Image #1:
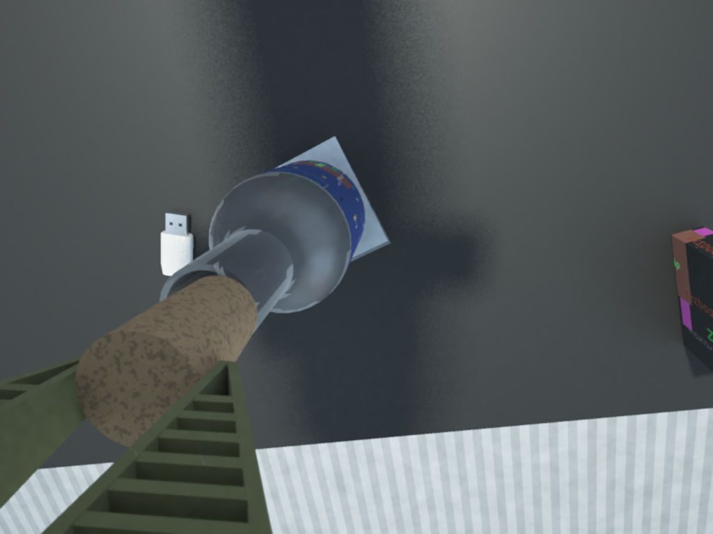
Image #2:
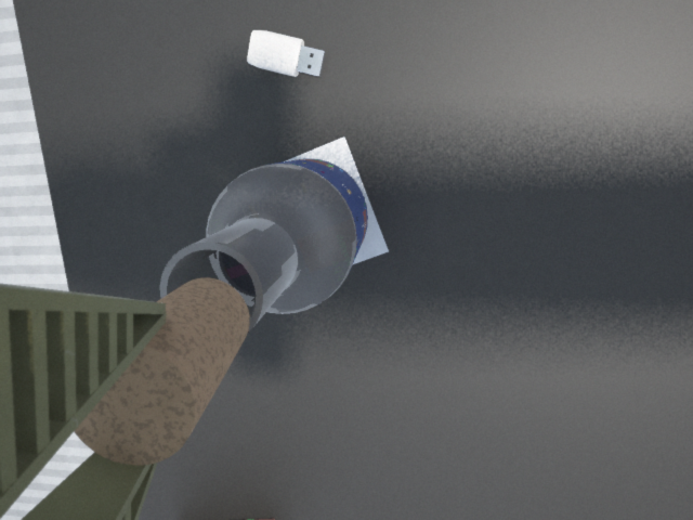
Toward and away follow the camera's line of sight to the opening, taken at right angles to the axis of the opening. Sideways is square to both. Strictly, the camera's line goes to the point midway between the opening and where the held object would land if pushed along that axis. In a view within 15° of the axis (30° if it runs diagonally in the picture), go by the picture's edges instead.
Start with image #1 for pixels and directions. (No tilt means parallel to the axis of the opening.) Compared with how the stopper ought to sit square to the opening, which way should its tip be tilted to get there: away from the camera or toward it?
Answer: Toward it

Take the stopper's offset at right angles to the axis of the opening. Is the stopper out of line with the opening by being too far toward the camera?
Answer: Yes

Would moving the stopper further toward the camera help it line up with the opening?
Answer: No

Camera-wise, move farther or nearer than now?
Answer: Farther
